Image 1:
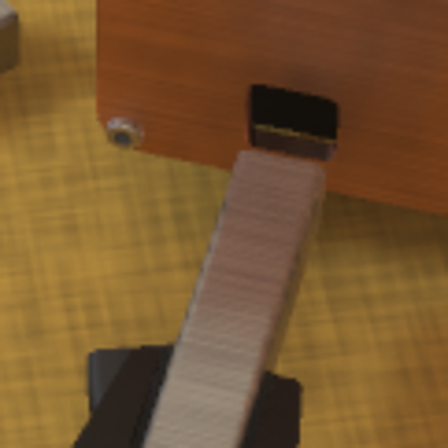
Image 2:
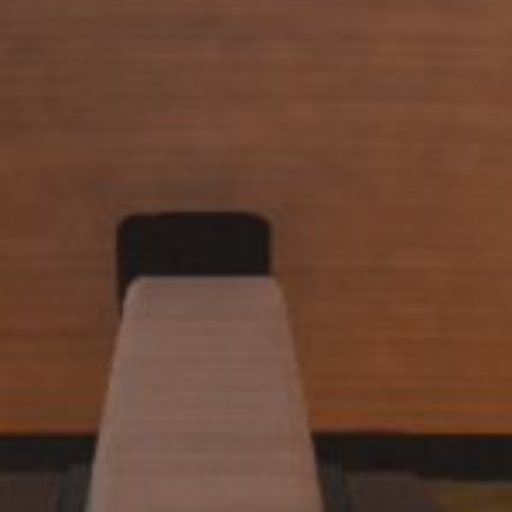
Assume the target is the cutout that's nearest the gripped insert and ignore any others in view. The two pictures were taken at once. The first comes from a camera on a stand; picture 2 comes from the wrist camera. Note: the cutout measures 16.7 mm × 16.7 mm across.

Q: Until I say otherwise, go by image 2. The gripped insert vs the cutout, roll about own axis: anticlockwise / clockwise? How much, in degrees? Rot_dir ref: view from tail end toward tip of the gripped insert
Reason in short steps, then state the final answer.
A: Across its tip, its midline runs from (127, 350) to (281, 350)
Matched to the cutout, that would run from (127, 350) to (281, 350)
So it's rolled about 0°
Final answer: 0°
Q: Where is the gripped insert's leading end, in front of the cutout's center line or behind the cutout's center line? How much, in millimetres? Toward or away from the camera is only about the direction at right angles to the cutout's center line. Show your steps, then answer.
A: Image 2: tip at (204, 350), cutout at (194, 288)
Image 1: tip at (280, 185), cutout at (290, 122)
Let g be the gap along the axis, d the offset away from image 2's camera, and s the offset to the right in image 2
s ≈ 1.1 mm
In image 2 it looks 6.2 mm out along the axis: 0.26 g + 0.97 d - 0.01 s = 6.2
In image 1 it looks 11.0 mm out along the axis: 0.75 g + 0.65 d - 0.09 s = 11.0
Solving: g = 12.0 mm, d = 3.2 mm
Final answer: 3.2 mm behind
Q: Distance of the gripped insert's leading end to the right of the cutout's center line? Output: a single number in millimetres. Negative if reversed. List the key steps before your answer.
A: Tip at (204, 350), cutout at (194, 288)
Gap along the axis ≈ 12.0 mm
Pushed straight in, it lands at (204, 317)
Its miss has a component of 10.4 px to the right
Scale that way ≈ 9.34 px/mm
Offset = 10.4 / 9.34 = 1.1 mm
Final answer: 1.1
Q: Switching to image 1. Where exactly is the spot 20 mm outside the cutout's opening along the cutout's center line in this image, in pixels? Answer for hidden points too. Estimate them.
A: (264, 206)
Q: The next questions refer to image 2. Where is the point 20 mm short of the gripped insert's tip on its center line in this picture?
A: (204, 419)
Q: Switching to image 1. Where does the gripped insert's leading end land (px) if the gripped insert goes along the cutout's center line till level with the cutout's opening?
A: (296, 136)
